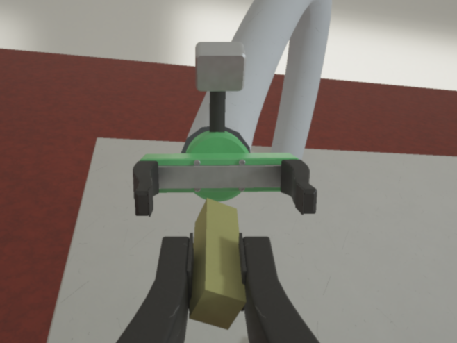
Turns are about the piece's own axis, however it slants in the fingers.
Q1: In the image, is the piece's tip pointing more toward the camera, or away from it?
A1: away

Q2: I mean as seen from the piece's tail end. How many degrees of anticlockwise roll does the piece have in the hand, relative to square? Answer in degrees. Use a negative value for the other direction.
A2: -23

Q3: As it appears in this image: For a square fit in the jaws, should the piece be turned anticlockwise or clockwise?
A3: anticlockwise
